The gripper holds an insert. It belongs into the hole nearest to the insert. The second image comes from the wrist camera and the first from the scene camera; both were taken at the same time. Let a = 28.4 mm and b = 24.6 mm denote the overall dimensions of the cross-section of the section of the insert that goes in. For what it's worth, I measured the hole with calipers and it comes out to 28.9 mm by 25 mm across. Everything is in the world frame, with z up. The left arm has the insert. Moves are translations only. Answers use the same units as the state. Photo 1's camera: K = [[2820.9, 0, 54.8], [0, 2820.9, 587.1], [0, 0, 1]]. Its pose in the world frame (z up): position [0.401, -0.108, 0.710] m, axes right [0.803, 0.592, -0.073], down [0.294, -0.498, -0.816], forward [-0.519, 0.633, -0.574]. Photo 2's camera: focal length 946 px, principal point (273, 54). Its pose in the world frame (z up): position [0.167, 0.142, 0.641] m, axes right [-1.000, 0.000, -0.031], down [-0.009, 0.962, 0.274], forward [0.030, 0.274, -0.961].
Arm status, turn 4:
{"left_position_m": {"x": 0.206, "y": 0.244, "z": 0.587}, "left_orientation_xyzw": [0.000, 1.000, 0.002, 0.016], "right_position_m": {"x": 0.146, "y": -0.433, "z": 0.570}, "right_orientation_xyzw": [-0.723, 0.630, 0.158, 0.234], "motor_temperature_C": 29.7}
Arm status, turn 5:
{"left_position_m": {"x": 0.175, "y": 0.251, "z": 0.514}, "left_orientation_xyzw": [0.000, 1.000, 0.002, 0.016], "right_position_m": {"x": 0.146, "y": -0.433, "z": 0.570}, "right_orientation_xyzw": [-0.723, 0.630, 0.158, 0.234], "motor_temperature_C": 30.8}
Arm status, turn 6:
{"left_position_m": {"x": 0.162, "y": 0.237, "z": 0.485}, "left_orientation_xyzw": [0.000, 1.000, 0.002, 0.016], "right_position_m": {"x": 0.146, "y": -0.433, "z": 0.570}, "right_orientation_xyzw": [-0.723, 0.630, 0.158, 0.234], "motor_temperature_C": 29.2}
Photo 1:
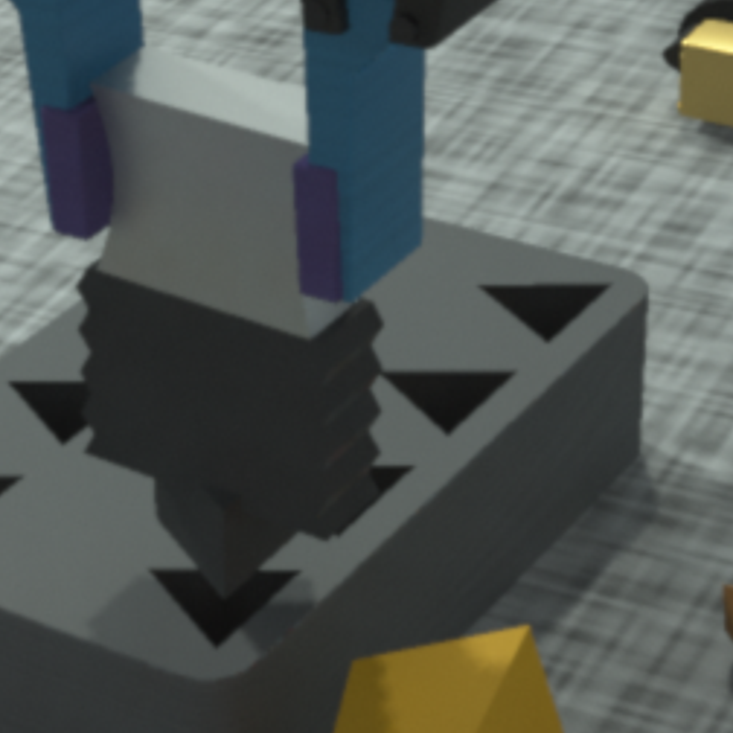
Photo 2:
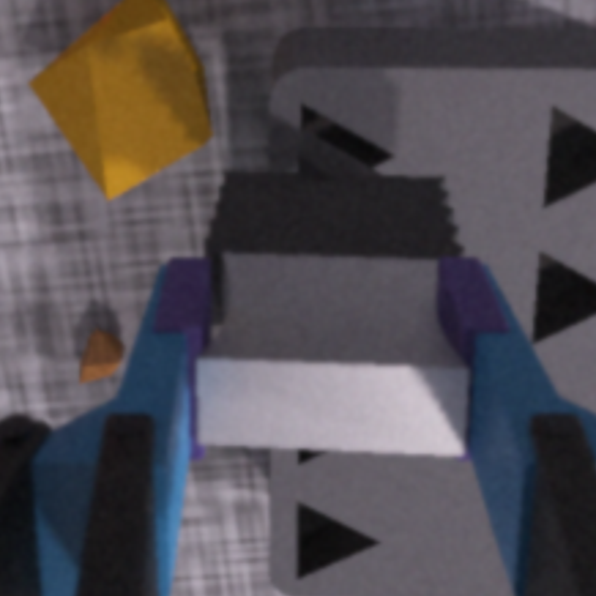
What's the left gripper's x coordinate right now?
0.162
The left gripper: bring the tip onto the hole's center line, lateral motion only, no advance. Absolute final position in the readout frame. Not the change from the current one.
{"x": 0.162, "y": 0.234, "z": 0.485}
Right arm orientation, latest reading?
[-0.723, 0.630, 0.158, 0.234]
